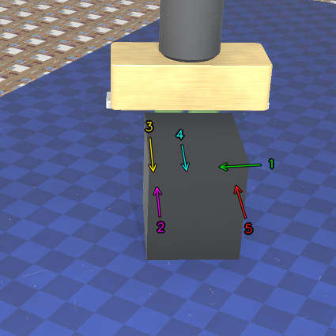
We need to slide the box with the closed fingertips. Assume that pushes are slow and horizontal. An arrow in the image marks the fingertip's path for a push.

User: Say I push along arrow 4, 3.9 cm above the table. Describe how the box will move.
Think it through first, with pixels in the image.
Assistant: The push goes from (181, 145) to (186, 170).
In the image, it goes mostly down.
The center of mass is at (190, 184).
The push's line passes through the center of mass.
Pushing down, through the center of mass, slides it with almost no turn.
Answer: It slides along with almost no turn.
